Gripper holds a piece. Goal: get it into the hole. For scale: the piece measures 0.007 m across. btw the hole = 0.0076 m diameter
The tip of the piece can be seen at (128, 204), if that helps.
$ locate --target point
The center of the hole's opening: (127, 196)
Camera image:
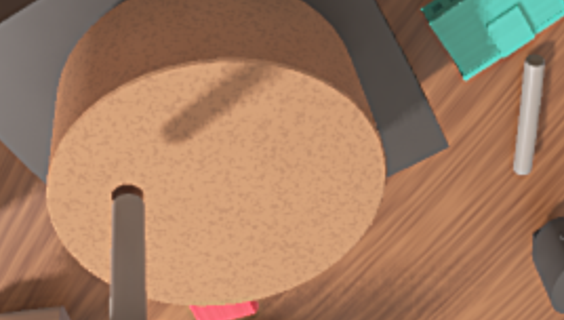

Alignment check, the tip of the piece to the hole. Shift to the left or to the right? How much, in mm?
Left, 0.2 mm

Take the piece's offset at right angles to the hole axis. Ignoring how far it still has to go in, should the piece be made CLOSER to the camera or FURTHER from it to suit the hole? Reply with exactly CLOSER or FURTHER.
FURTHER

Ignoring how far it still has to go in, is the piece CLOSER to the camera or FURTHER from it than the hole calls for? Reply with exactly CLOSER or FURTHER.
CLOSER

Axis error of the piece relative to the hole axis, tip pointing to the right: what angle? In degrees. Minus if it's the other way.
0

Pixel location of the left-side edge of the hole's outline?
(111, 196)

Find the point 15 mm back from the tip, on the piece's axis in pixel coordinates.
(128, 258)

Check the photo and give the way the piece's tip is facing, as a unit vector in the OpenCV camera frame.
[0.00, -0.60, 0.80]

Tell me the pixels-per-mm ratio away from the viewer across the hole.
3.1

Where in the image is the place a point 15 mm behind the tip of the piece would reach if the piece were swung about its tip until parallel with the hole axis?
(128, 258)

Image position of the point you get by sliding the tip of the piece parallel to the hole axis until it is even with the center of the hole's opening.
(128, 167)
